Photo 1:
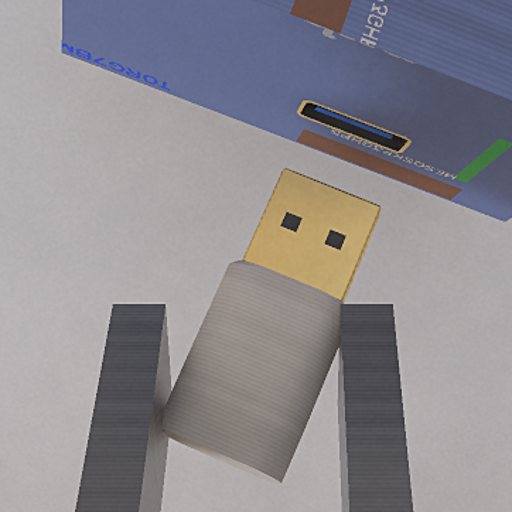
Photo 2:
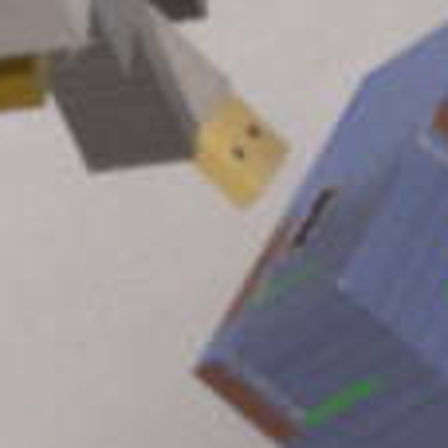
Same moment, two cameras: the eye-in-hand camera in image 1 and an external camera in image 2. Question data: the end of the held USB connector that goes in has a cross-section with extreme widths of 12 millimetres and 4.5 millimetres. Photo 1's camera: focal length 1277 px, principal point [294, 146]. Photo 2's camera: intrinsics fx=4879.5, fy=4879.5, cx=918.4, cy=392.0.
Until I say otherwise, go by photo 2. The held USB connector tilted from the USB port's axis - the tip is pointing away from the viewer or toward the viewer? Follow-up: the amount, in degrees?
3° toward
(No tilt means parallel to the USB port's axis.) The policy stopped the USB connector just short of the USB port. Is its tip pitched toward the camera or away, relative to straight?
Its tip is pitched toward the camera.
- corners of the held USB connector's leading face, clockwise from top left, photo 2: [271, 162], [292, 146], [260, 196], [240, 212]
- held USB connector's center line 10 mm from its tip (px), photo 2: [212, 128]
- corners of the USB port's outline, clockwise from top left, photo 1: [307, 100], [409, 139], [398, 151], [299, 113]
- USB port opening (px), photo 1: [353, 126]
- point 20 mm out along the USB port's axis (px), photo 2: [201, 124]
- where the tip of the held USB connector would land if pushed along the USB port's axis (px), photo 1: [354, 126]
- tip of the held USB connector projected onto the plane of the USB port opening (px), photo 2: [312, 218]
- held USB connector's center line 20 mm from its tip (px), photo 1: [262, 352]
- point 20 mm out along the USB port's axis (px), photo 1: [299, 286]
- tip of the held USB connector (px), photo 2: [266, 179]
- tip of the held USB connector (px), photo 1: [332, 192]
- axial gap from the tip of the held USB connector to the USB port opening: 8.4 mm
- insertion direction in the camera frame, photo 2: [0.70, 0.62, 0.35]
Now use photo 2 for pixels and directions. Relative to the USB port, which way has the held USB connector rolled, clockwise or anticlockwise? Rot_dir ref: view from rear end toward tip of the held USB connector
anticlockwise
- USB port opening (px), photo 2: [312, 218]
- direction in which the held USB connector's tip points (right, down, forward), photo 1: [0.39, -0.87, 0.31]
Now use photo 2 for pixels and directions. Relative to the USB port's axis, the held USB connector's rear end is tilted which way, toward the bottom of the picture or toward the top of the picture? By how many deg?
3° up
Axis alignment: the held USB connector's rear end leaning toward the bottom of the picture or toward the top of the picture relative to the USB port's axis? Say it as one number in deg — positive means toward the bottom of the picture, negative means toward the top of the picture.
-3
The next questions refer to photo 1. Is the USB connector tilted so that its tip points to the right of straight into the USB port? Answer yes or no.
yes
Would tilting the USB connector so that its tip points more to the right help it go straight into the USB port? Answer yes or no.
no
